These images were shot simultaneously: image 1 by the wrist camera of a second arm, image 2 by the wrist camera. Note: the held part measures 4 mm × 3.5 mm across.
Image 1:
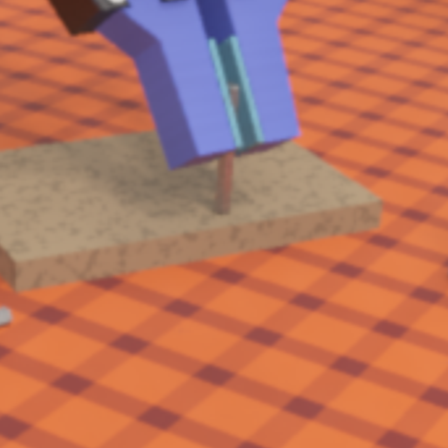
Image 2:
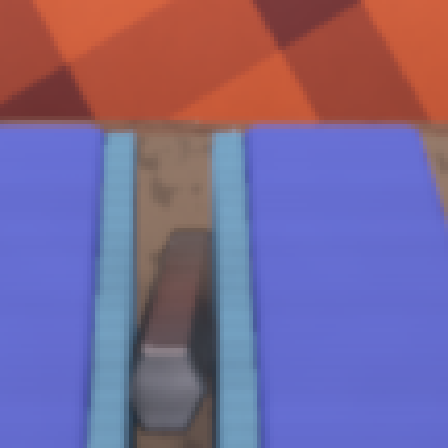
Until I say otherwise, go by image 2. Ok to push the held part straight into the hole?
Yes. It's lined up and straight, so push it straight in.
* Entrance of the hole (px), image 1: (221, 211)
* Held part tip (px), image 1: (221, 211)
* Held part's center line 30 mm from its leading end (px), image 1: (231, 85)
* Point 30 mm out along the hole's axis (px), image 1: (231, 86)
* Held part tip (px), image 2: (190, 261)
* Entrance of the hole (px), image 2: (191, 262)
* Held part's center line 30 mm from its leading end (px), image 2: (164, 390)
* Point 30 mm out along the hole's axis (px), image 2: (162, 390)
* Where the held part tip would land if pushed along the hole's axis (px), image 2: (191, 261)
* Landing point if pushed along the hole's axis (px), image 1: (221, 211)
